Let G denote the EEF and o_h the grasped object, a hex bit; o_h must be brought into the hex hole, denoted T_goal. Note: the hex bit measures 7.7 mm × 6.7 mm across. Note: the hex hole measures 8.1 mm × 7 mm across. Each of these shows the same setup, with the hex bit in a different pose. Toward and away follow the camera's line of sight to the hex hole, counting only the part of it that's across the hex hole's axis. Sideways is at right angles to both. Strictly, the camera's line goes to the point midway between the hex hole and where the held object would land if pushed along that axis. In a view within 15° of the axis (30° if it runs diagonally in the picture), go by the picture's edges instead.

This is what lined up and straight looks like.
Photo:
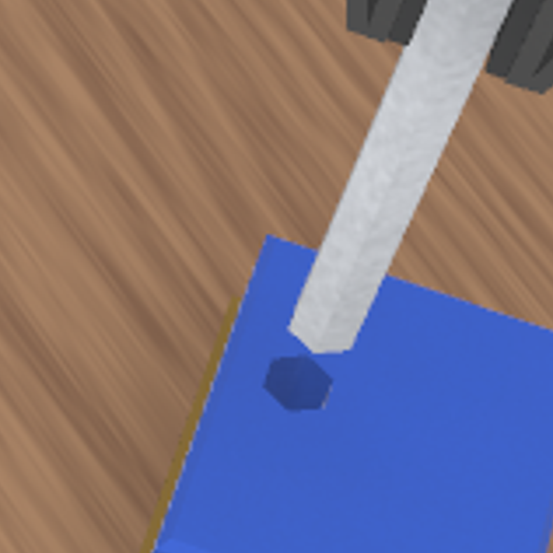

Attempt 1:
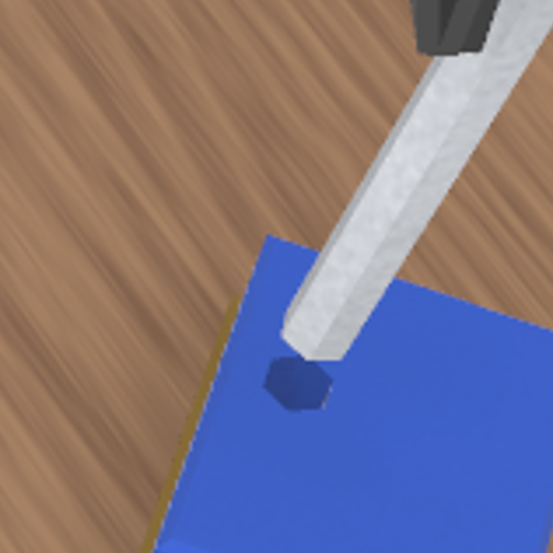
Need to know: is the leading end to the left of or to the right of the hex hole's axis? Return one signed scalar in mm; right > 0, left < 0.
-0.6
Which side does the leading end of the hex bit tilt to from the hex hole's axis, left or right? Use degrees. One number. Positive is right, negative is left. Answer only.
-6
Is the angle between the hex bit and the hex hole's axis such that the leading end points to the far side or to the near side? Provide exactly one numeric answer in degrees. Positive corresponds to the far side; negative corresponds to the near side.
-7
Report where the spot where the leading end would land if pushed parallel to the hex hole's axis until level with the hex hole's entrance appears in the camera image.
[284, 400]

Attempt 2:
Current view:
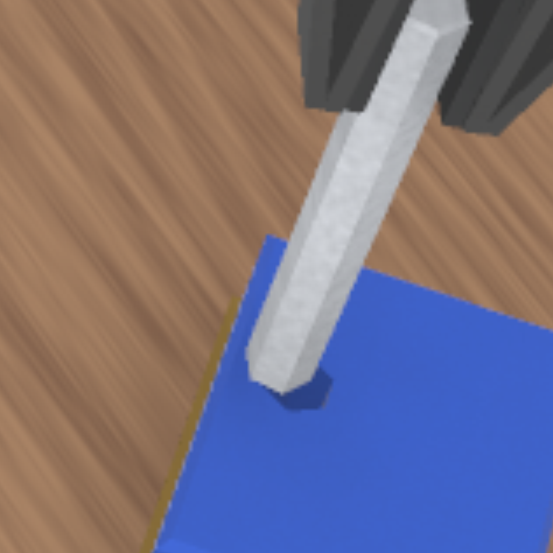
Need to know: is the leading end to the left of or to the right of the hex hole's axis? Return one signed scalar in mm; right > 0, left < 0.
-2.7
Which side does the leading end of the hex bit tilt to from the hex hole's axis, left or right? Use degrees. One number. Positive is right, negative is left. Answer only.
0
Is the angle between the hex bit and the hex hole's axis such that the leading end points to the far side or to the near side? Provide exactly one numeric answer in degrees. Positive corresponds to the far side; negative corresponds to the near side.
0
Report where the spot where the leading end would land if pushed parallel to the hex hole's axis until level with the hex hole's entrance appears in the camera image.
[276, 368]

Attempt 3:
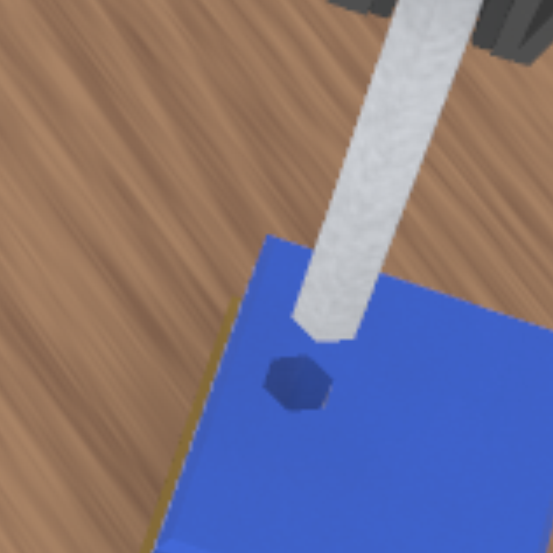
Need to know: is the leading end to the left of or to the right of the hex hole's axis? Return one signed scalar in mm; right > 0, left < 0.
0.0
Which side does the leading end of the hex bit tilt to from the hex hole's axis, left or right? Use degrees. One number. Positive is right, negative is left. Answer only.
3
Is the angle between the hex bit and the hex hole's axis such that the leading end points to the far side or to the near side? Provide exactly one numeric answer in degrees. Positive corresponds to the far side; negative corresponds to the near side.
0
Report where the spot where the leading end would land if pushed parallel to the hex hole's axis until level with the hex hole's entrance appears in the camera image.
[298, 383]

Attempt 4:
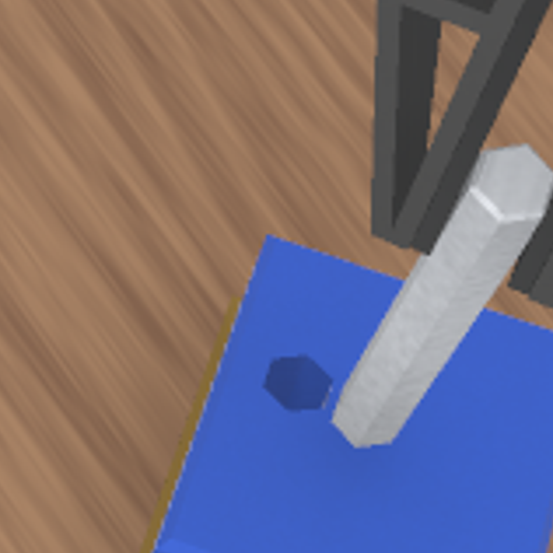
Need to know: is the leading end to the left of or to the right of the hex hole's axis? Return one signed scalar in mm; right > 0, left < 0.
8.0
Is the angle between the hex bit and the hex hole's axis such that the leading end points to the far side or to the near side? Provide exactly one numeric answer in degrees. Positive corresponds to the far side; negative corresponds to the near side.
15
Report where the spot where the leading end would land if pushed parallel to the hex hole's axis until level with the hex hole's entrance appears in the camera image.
[359, 429]

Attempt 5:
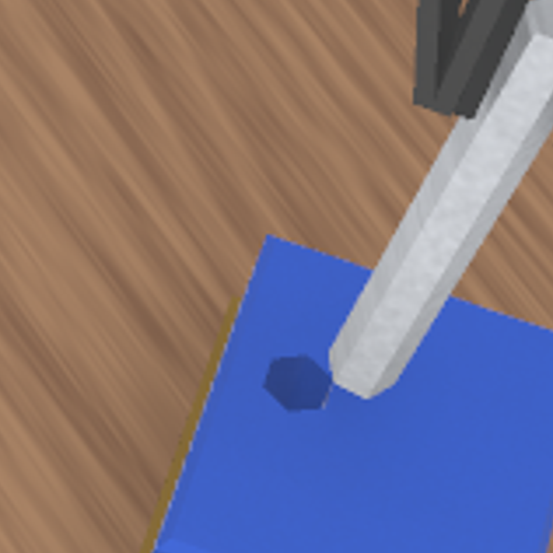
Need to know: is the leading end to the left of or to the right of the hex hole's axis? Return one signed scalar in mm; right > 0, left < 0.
5.4
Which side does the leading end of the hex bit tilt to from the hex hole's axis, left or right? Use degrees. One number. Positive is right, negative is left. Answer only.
-3
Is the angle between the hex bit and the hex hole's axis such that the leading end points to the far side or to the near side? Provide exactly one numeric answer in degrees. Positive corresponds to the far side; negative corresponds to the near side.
1
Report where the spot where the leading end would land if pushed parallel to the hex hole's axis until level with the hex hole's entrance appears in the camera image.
[349, 391]

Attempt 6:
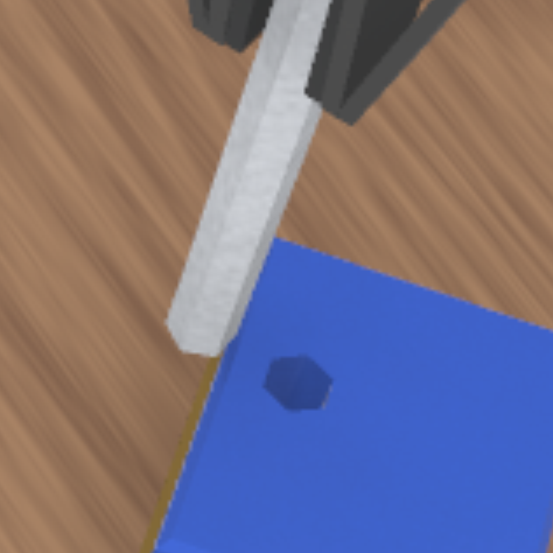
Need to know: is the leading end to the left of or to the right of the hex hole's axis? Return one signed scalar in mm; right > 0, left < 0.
-11.9
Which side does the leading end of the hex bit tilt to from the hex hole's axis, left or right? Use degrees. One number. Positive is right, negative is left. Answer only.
0
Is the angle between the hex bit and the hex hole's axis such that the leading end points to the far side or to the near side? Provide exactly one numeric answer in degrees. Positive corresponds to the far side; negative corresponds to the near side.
0
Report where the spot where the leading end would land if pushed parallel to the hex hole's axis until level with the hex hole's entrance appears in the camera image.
[199, 333]

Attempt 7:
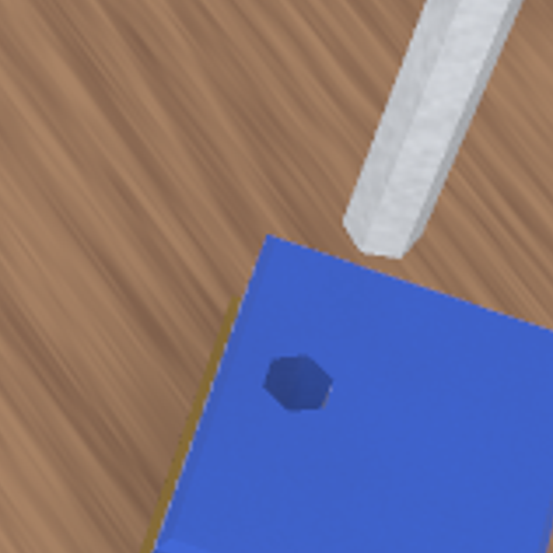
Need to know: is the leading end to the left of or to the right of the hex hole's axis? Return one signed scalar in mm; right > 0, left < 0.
1.4
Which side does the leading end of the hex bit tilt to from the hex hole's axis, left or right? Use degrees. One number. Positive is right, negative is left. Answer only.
2
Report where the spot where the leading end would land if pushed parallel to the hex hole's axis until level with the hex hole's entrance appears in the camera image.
[304, 400]
